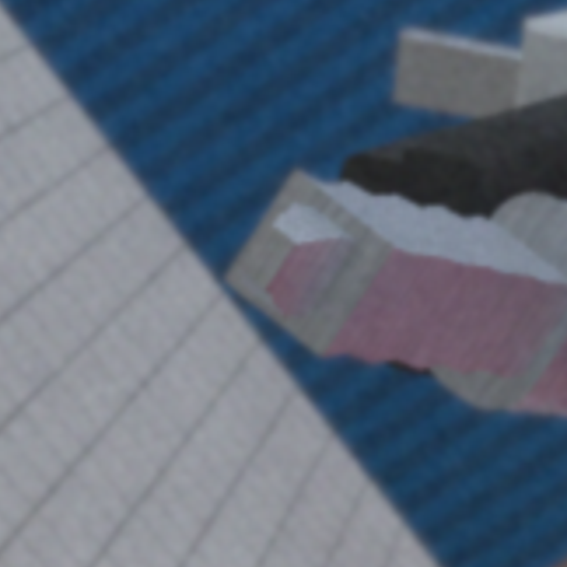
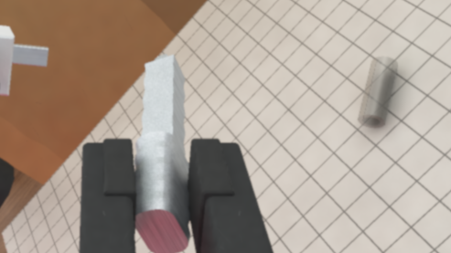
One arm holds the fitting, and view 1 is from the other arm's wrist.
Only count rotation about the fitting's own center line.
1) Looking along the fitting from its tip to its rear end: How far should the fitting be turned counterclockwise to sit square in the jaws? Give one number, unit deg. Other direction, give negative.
25.2
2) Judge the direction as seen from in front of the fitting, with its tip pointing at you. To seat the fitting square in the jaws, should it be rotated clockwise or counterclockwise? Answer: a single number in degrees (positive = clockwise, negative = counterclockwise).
-25.2
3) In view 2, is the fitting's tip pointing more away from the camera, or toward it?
Away
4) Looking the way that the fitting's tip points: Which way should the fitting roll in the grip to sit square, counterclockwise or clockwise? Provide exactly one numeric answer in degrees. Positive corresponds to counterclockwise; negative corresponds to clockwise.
-25.2
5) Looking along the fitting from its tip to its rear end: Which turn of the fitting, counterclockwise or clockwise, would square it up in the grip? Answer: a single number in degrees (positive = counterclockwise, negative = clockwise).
25.2
